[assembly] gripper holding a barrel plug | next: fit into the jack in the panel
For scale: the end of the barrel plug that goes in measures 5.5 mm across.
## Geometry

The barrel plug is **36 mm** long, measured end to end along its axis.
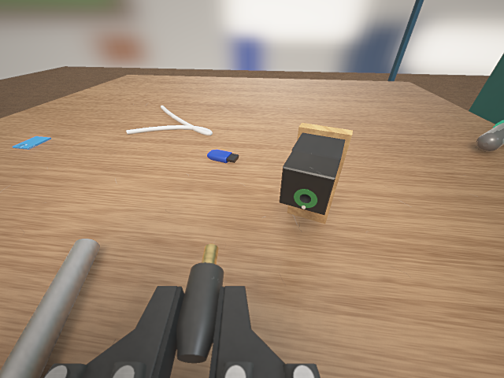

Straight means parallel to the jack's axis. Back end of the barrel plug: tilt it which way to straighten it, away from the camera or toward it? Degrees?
Away from the camera, 7.7°
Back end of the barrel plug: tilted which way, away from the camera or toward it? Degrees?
Toward the camera, 7.7°
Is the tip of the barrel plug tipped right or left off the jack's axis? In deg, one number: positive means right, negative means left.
-22.4
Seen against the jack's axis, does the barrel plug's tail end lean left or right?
right
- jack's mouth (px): (305, 198)
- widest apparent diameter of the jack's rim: 12 px
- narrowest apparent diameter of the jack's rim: 9 px
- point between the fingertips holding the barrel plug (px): (203, 293)
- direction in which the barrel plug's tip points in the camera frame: [0.00, -0.61, 0.79]
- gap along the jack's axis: 45.2 mm
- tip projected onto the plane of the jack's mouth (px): (255, 184)
